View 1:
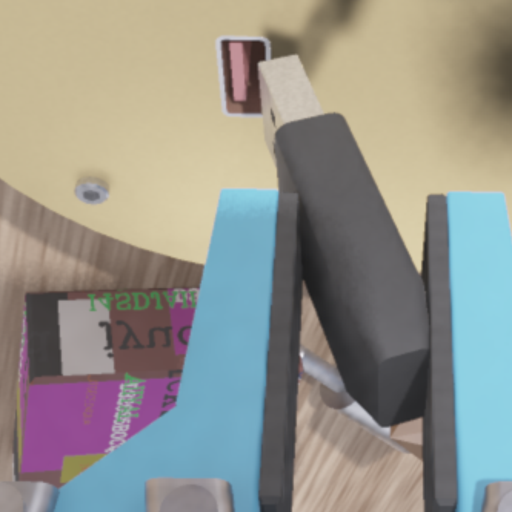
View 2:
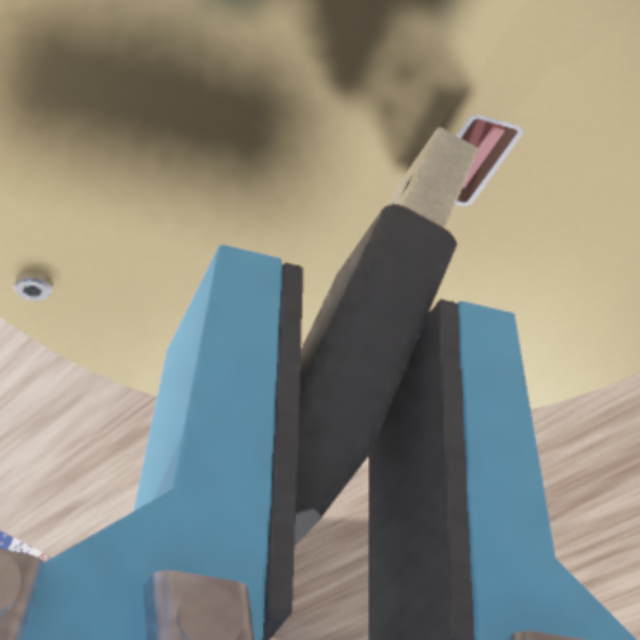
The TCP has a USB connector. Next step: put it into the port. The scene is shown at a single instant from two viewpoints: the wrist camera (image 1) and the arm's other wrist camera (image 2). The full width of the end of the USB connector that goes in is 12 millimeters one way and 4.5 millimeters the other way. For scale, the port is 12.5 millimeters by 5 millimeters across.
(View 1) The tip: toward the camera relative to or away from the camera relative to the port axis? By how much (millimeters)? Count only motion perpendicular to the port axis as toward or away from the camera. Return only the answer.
0.0 mm
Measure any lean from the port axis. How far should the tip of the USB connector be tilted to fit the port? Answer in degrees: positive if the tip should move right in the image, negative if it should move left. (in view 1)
+18°
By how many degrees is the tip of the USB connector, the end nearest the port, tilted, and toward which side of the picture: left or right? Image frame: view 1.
18° to the left
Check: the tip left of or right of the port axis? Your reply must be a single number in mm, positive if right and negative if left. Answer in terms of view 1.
+4.1
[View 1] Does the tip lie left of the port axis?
no
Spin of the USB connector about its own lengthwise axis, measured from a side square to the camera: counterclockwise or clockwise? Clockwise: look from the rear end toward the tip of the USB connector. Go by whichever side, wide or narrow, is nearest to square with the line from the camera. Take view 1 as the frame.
clockwise
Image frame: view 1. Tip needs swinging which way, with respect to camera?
Toward the camera.
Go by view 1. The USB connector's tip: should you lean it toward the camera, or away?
toward
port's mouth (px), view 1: (245, 77)
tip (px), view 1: (280, 97)
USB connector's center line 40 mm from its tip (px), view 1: (398, 373)
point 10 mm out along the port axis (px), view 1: (239, 145)
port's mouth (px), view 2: (470, 161)
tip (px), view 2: (436, 168)
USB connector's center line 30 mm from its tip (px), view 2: (328, 408)
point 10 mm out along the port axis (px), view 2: (474, 239)
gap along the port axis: 2.6 mm
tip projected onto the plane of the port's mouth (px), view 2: (435, 149)
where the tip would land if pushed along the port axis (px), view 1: (281, 81)
